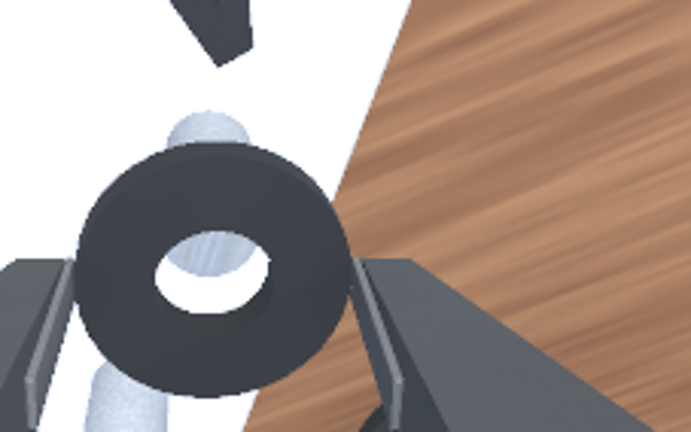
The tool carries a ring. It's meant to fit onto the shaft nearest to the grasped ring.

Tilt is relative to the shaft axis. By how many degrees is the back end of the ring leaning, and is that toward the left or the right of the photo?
5.1°, toward the right.
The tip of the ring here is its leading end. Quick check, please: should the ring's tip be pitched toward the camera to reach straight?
No
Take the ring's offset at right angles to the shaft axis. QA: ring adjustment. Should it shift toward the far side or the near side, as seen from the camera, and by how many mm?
Near side, 1.6 mm
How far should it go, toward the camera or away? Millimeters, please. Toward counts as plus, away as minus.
+1.6 mm
